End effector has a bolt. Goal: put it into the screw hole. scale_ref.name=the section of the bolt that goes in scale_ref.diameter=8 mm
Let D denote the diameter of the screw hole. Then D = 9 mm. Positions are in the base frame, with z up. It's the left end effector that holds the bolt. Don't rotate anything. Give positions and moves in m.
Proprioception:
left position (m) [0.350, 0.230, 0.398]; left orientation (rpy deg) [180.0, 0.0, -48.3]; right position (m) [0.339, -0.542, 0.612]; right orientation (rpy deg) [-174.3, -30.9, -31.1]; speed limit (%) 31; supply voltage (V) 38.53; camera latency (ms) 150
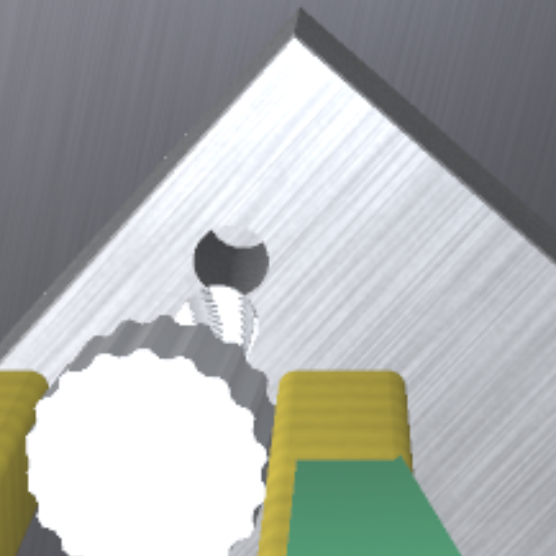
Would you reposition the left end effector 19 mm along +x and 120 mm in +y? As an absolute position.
[0.369, 0.350, 0.398]
